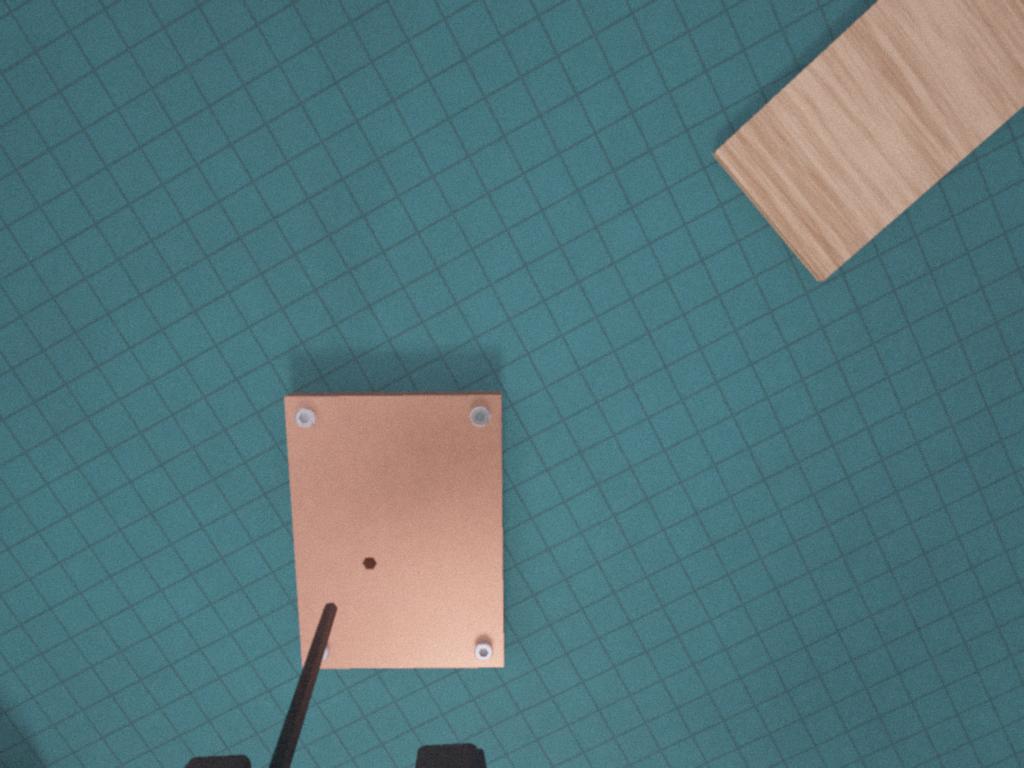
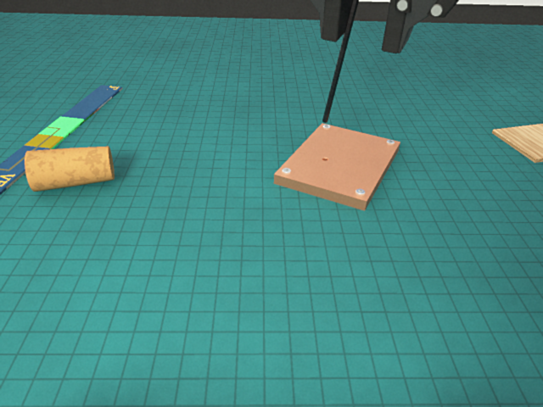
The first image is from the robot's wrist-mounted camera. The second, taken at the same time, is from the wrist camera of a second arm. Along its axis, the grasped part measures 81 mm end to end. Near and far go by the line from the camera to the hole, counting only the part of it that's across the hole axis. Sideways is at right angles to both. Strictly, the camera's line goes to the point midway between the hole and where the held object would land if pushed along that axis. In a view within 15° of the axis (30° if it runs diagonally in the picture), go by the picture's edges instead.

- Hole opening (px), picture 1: [369, 563]
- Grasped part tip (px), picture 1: [330, 608]
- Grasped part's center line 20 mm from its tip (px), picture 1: [313, 660]
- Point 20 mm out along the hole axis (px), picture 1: [349, 601]
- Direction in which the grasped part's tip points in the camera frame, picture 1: [-0.13, -0.14, 0.98]
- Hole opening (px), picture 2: [325, 159]
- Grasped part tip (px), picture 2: [324, 121]
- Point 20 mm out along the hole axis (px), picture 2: [328, 130]
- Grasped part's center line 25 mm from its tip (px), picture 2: [334, 82]
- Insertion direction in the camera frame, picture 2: [-0.03, 0.81, 0.59]
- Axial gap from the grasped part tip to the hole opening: 24.6 mm
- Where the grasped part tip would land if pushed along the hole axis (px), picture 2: [320, 157]
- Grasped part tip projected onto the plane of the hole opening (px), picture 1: [357, 560]
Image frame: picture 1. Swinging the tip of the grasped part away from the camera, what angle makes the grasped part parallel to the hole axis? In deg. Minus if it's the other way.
-4
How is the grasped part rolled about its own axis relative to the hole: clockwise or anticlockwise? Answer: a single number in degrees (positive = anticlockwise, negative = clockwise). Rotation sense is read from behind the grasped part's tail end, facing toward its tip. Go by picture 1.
+1
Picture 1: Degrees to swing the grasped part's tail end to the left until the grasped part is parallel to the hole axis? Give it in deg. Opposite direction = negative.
+6
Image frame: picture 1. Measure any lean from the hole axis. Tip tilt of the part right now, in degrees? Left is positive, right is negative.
+6°
